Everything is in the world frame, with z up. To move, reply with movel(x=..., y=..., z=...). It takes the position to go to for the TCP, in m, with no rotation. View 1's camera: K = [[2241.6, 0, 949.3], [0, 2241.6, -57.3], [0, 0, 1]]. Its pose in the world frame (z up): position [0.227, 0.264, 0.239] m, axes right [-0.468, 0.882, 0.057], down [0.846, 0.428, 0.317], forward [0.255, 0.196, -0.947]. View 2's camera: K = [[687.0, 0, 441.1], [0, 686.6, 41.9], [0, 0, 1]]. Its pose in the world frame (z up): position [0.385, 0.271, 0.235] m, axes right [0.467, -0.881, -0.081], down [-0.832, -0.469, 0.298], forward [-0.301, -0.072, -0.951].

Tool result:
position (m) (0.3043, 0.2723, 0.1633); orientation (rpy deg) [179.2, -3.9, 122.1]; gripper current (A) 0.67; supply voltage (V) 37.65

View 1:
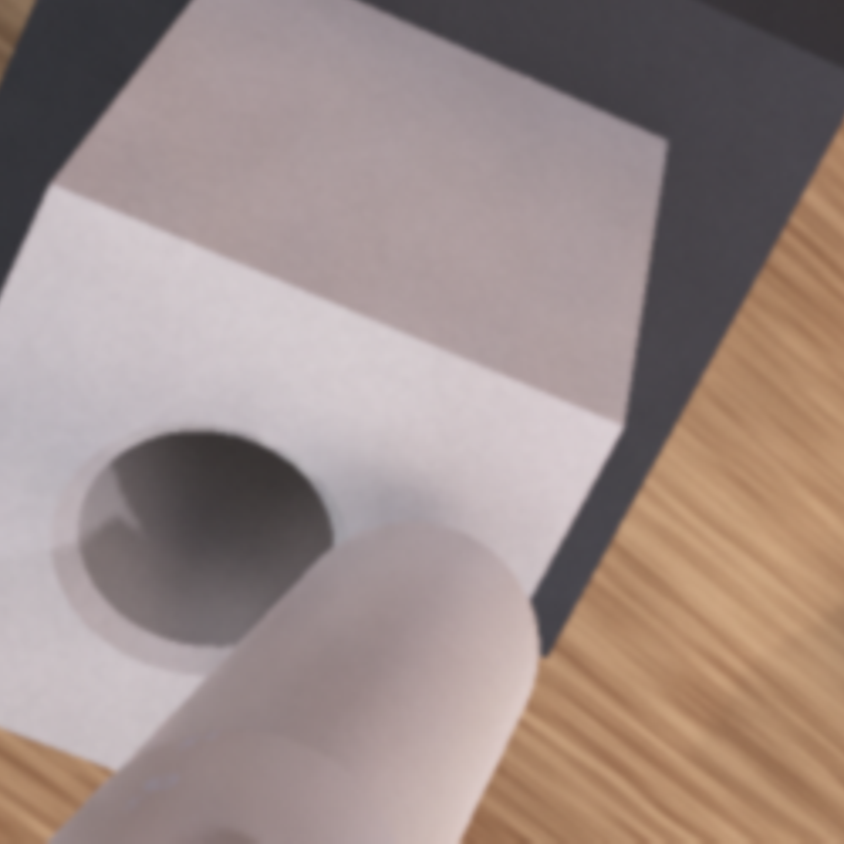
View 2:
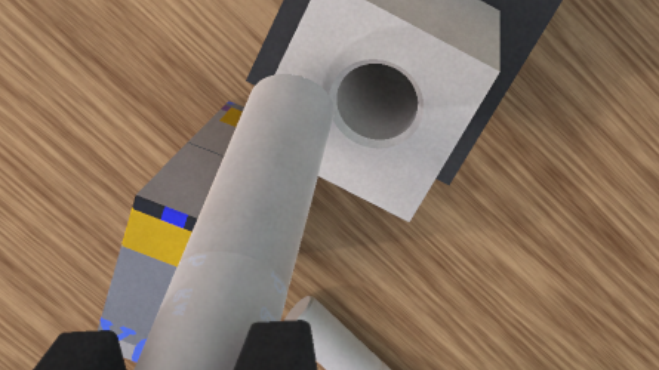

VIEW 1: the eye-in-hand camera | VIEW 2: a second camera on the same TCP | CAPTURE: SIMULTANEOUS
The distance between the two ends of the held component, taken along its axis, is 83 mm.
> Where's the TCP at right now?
(0.3043, 0.2723, 0.1633)
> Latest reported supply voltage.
37.65 V
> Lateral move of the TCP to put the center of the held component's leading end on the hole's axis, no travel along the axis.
movel(x=0.3090, y=0.2574, z=0.1633)
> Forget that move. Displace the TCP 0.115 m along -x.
movel(x=0.1893, y=0.2723, z=0.1633)
